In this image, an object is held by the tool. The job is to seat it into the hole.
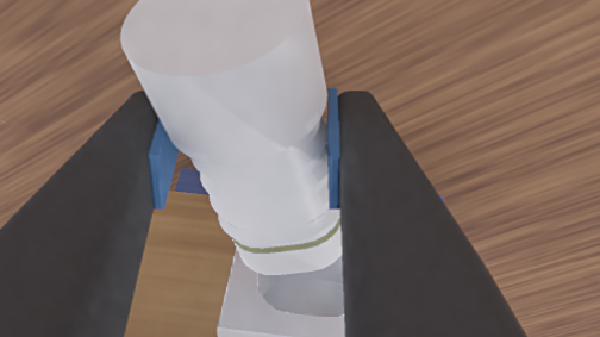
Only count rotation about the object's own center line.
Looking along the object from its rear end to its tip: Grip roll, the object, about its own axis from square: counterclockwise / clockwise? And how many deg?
0°

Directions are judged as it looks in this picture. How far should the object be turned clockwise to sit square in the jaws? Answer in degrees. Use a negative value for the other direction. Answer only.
0
